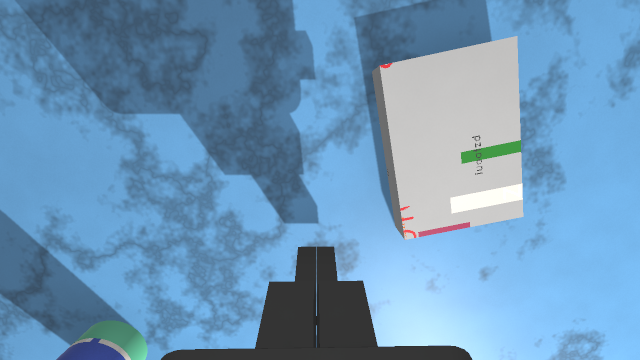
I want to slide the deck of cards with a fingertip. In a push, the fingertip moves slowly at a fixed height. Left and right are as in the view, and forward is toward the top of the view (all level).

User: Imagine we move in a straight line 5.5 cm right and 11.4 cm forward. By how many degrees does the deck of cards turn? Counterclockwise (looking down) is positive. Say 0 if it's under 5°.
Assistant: -28

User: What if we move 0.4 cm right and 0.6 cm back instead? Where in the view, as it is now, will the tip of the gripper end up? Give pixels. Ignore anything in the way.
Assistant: (323, 262)

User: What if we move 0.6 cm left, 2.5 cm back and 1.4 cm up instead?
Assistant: (305, 305)

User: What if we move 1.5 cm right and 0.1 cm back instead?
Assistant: (342, 254)

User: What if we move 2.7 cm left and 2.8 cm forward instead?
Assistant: (267, 206)
